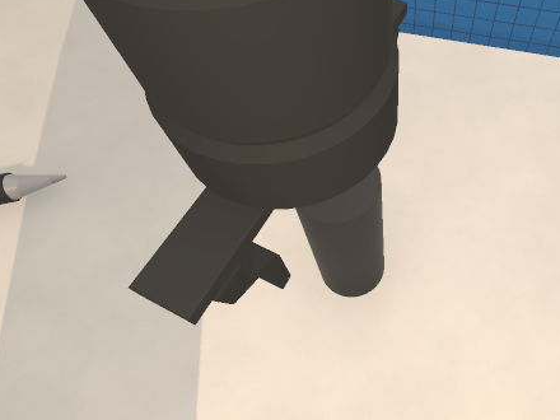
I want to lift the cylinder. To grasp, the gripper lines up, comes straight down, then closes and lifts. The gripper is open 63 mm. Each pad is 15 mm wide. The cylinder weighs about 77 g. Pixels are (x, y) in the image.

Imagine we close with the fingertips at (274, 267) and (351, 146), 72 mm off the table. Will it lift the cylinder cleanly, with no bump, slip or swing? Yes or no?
Yes
